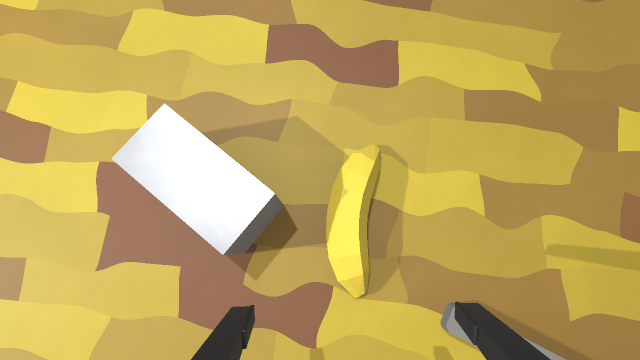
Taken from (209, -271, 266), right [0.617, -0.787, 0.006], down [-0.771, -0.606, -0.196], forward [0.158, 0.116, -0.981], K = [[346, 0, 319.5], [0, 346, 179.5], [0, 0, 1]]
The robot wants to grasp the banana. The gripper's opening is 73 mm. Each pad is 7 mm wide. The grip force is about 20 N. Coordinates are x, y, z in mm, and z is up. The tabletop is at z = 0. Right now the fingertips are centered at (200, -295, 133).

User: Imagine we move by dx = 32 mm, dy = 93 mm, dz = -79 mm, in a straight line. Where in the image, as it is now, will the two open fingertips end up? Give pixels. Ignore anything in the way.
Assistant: (196, 152) and (312, 151)

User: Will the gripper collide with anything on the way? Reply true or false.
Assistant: true
